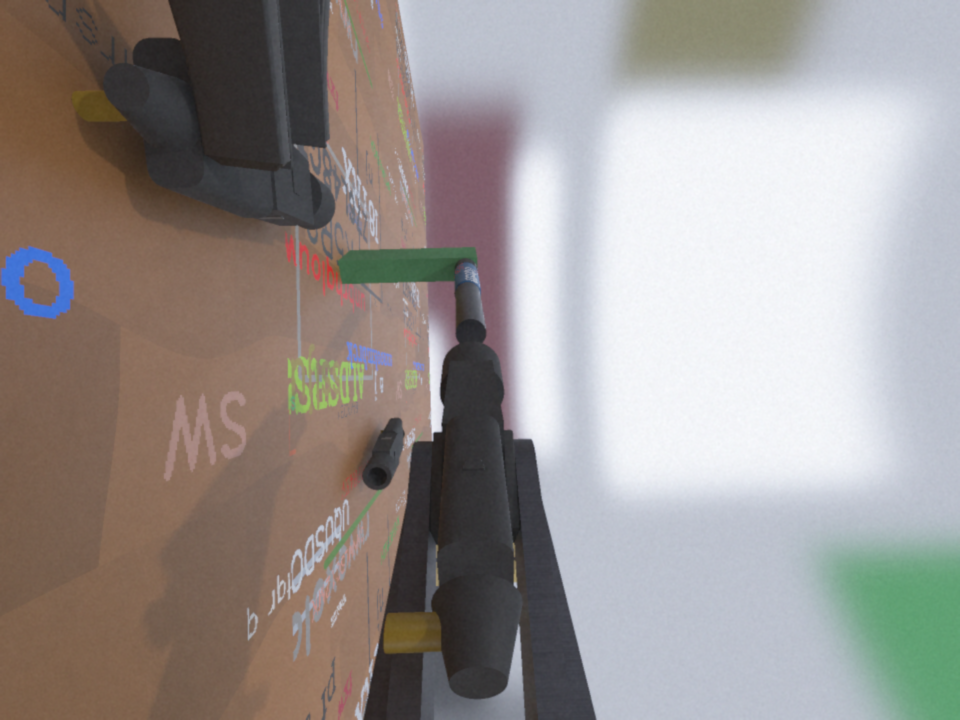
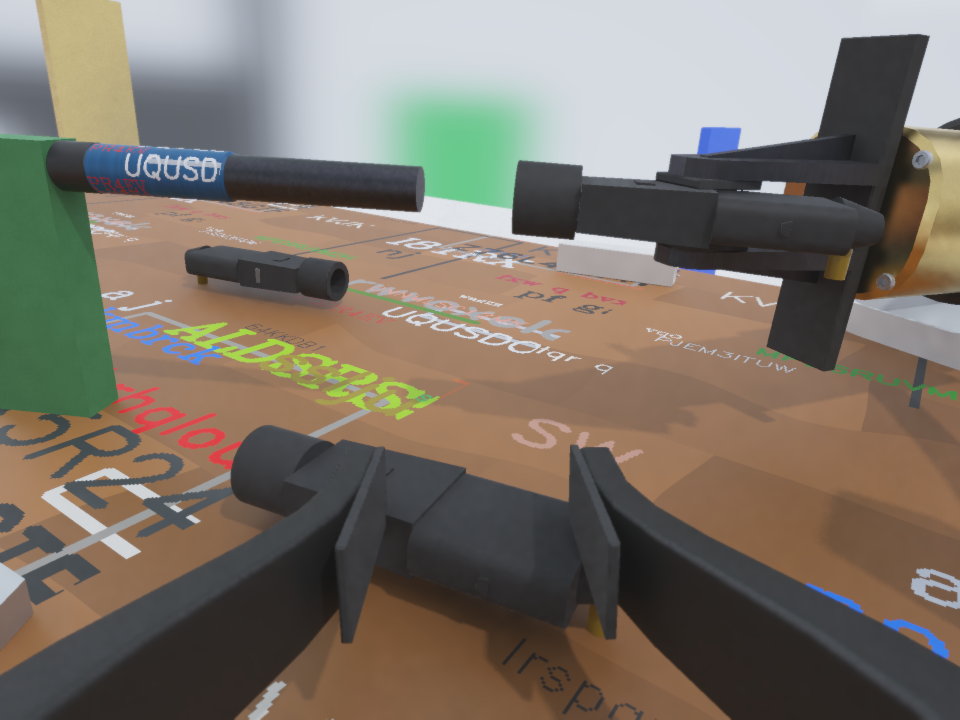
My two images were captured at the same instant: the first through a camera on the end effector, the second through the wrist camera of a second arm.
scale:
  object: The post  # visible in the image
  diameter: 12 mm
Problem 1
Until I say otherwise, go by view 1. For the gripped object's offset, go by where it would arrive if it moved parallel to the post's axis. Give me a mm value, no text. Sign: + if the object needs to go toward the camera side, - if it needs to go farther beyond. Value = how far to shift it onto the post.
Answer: 2
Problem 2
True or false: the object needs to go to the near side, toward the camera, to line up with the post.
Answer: True
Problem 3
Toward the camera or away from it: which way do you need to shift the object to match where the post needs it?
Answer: Toward
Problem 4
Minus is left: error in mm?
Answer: -1 mm
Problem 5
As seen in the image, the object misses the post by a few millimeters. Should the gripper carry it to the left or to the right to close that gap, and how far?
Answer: To the right, 1 mm
